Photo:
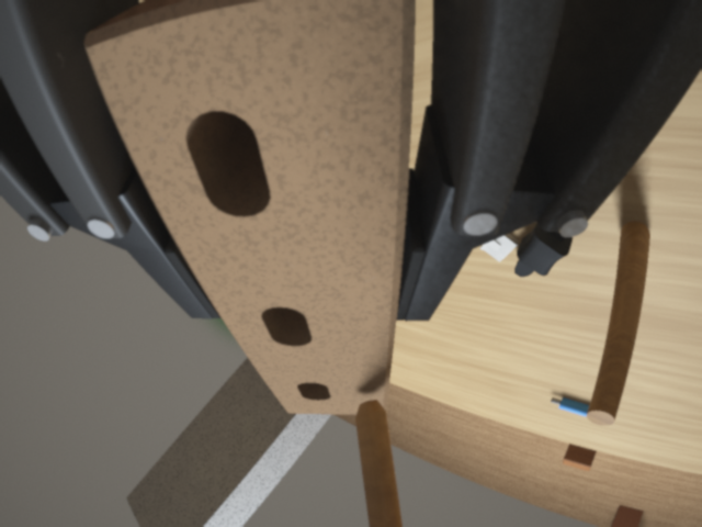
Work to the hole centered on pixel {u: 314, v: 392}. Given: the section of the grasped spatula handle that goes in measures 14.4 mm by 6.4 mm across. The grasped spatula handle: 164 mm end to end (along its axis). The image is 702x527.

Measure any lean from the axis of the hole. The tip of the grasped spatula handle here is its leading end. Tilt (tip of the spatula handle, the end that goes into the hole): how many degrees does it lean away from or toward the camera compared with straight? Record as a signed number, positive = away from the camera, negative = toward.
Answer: -8°

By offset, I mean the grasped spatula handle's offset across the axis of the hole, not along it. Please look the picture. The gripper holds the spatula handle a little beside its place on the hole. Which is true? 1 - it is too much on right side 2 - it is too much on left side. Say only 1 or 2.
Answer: 1

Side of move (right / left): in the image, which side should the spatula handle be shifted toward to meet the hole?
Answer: Left

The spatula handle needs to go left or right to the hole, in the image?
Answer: Left

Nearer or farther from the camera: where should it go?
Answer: farther

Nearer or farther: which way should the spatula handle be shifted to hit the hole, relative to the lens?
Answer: Farther

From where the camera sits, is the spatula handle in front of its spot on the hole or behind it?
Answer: in front

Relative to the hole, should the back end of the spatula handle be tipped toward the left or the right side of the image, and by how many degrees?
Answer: Toward the left side, 7 degrees
